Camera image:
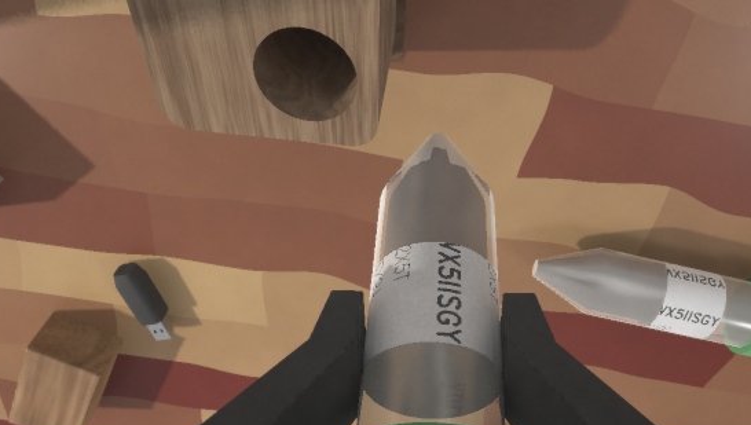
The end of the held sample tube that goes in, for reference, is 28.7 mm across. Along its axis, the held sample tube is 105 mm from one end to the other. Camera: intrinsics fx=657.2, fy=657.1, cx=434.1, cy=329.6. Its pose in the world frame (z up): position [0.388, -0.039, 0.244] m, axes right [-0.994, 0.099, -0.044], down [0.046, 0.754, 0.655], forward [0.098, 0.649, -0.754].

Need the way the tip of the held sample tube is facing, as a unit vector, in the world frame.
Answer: [0.00, -0.20, -0.98]
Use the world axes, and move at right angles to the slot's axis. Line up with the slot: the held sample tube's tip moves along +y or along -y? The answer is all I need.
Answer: -y
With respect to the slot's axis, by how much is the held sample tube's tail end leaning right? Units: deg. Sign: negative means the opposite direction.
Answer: 2.1
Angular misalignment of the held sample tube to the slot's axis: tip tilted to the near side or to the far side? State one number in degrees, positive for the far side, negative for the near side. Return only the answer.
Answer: 1.2
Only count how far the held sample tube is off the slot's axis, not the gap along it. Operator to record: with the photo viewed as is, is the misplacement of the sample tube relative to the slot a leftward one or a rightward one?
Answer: Rightward
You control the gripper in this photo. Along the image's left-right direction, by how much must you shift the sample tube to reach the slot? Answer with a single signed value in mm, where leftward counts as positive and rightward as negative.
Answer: +39.6 mm
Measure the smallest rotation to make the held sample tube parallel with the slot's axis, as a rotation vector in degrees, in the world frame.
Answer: [0, 2, 0]
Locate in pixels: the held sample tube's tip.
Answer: [438, 144]
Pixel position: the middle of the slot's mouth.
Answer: [305, 77]
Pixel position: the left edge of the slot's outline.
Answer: [253, 63]
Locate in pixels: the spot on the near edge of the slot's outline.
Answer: [310, 29]
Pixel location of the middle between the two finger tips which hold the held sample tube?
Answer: [432, 329]
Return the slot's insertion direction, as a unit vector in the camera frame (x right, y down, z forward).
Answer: [0.06, -0.80, 0.60]
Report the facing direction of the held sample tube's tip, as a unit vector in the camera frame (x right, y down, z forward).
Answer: [0.02, -0.79, 0.61]
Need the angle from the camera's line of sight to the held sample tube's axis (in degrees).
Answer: 36.9
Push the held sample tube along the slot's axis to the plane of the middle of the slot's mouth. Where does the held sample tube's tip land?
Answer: [442, 105]
